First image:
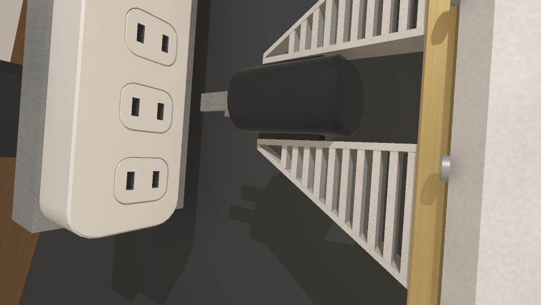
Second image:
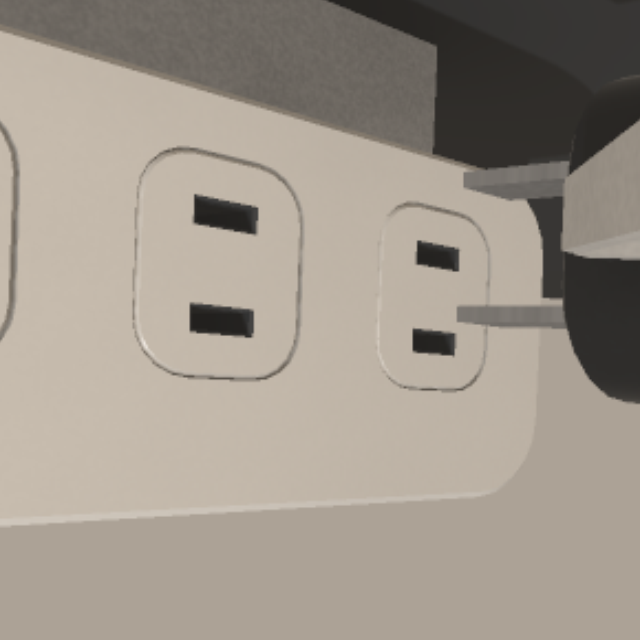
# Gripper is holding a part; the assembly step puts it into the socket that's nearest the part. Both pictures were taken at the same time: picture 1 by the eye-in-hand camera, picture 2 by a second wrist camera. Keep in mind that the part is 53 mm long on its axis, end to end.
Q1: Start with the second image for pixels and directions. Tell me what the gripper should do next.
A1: It's lined up and straight, so guide it straight in.
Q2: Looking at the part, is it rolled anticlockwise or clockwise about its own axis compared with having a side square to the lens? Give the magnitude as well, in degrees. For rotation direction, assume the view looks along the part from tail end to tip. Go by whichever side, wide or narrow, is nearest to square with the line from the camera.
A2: 10° clockwise
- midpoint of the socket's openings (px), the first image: (148, 109)
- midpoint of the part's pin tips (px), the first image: (214, 105)
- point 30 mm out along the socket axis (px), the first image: (190, 107)
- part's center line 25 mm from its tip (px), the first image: (267, 102)
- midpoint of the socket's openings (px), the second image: (224, 268)
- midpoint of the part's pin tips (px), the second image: (481, 252)
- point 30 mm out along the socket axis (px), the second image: (390, 259)
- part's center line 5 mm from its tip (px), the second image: (519, 250)
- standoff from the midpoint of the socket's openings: 43 mm
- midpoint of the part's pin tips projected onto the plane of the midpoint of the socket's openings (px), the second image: (224, 265)
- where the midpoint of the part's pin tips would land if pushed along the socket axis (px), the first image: (149, 109)
